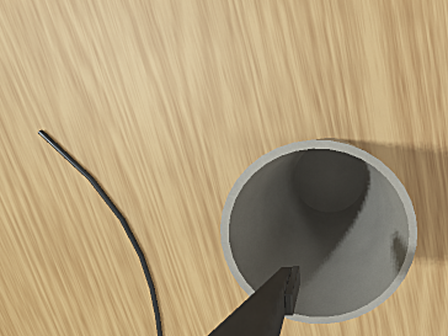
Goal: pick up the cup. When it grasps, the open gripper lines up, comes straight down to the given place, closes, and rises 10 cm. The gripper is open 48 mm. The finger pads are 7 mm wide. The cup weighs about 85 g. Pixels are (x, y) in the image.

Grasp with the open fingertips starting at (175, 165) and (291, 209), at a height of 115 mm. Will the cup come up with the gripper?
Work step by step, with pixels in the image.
Way in: clear.
Between the pads: nothing. They close 4 mm short of it.
Answer: No
